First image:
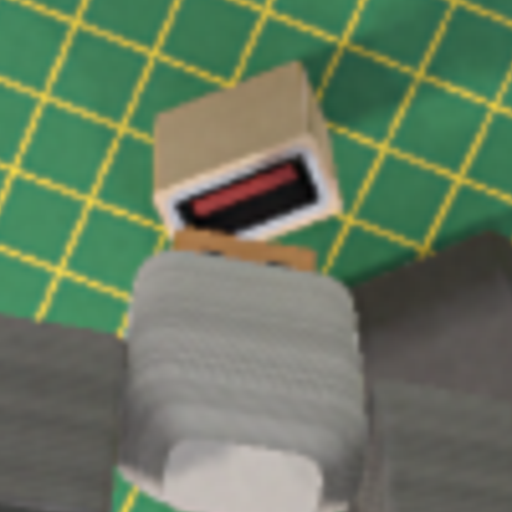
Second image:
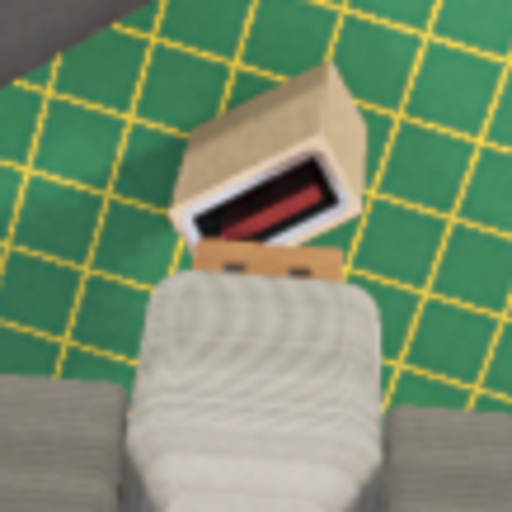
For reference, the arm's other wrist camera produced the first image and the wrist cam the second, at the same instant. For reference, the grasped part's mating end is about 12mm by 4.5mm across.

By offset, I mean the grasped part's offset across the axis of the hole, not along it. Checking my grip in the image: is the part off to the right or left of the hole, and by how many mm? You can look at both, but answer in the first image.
Left, 1.1 mm
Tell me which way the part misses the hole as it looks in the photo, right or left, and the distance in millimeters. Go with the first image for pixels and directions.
Left, 1.1 millimeters
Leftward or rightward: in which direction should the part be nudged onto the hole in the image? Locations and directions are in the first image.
Rightward
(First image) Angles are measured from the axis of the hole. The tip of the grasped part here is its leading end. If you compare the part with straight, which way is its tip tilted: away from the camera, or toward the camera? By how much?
Away from the camera, 2 degrees
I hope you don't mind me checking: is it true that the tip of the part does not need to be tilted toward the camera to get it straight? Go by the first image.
No
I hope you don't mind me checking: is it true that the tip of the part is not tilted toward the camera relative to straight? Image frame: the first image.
Yes
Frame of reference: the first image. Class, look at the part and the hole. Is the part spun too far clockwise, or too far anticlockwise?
clockwise
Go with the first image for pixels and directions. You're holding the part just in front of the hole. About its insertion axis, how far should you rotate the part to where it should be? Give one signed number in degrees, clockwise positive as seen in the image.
-32°
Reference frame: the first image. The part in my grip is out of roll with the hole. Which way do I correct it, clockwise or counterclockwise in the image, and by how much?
Counterclockwise, by 32°.
